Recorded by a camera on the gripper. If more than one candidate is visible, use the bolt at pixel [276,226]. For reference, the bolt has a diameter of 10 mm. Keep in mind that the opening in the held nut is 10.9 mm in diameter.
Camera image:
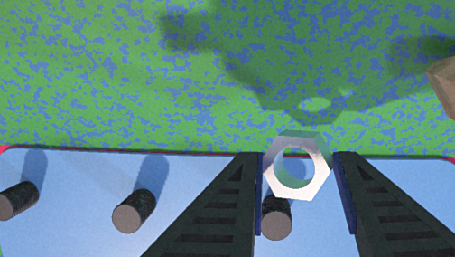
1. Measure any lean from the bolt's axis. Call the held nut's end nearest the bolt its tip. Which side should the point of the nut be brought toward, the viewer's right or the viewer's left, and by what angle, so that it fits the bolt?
The viewer's left, 18°

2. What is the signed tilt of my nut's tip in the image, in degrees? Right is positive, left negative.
18°

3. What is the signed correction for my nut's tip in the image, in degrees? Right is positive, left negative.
-18°

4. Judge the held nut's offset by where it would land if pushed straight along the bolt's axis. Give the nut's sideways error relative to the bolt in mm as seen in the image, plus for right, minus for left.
+6.8 mm

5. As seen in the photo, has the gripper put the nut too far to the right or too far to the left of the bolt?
It has put it too far to the right.

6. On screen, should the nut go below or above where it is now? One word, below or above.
below

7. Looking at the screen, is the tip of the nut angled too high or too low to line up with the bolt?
Too high
